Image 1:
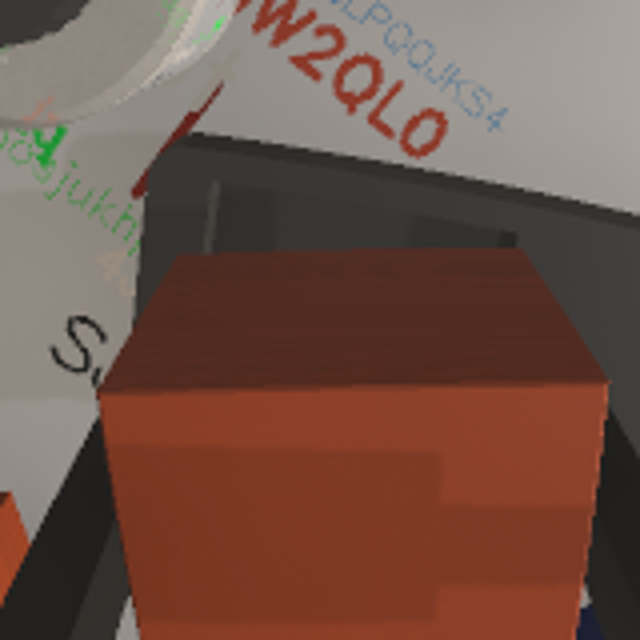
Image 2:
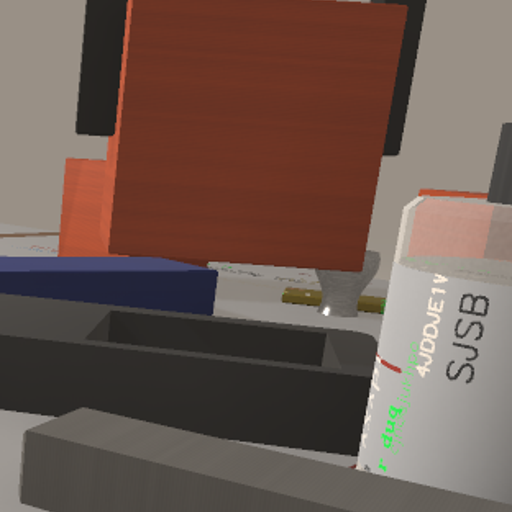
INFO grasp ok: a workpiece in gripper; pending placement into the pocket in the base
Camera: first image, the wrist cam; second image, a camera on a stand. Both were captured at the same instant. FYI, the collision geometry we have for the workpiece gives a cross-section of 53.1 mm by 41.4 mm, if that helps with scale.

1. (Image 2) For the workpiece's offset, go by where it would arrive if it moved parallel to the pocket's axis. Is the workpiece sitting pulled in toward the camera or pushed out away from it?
Pushed out away from the camera, 2 mm.

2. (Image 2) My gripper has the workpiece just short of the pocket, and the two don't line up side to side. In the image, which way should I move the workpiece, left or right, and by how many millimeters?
Right, 1 mm

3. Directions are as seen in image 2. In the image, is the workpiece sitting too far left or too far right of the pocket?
Left
